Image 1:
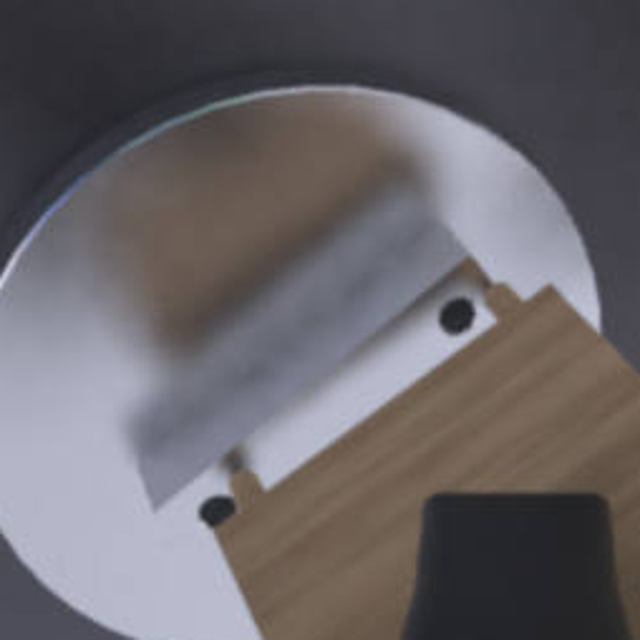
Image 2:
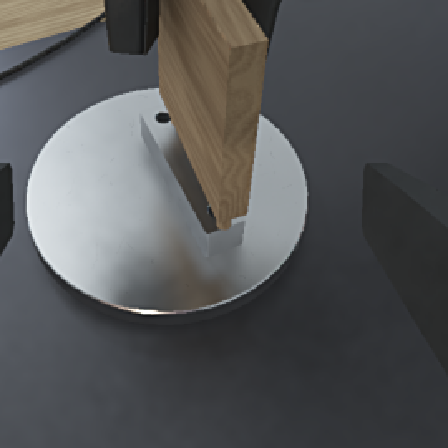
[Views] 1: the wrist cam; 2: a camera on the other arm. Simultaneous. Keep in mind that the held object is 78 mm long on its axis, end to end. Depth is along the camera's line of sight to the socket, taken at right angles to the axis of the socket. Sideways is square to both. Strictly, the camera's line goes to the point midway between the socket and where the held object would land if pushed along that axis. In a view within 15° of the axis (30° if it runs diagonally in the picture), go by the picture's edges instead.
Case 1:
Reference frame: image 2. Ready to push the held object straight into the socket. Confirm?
Not yet. Turn the held object 5° counterclockwise, as seen from its rear end. Shift the held object 3.6 mm left and 5.2 mm away from the camera. Then push it straight in.
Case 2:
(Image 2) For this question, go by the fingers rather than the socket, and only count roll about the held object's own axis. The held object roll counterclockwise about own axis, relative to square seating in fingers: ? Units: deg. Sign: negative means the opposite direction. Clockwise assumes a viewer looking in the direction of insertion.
27
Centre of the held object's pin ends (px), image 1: (369, 388)
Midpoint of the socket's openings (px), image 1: (336, 415)
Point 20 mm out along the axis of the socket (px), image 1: (381, 493)
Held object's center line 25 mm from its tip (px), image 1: (434, 483)
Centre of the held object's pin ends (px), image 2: (198, 170)
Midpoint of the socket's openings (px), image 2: (188, 160)
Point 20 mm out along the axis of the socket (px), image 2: (188, 119)
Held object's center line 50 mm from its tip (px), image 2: (201, 57)
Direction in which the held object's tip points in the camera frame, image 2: [-0.01, 0.73, 0.68]
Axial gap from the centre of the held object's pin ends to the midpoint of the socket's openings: 1.3 mm
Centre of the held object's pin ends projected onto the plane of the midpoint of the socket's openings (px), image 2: (198, 172)
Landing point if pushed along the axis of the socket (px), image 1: (366, 383)
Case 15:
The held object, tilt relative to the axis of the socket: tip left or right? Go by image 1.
Left
